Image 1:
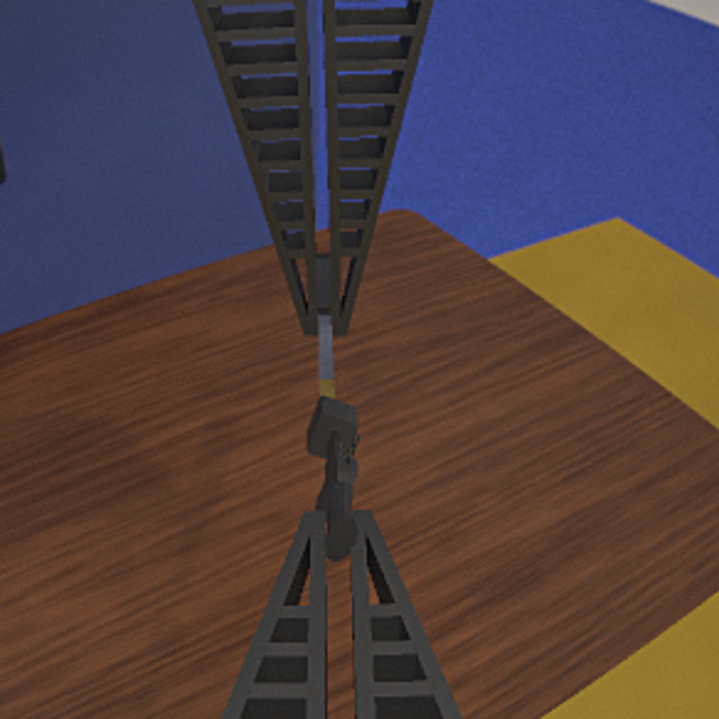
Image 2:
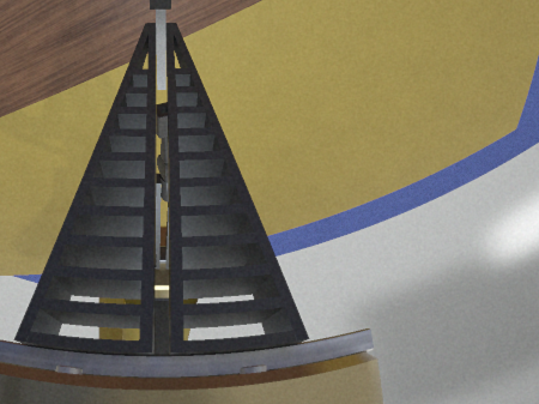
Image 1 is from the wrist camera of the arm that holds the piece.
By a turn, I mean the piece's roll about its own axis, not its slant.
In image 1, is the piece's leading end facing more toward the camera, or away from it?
Away
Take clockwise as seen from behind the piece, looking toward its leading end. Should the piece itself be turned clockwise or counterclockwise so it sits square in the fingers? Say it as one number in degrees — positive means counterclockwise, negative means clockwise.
21
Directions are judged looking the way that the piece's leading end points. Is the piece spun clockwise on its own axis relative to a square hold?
Yes
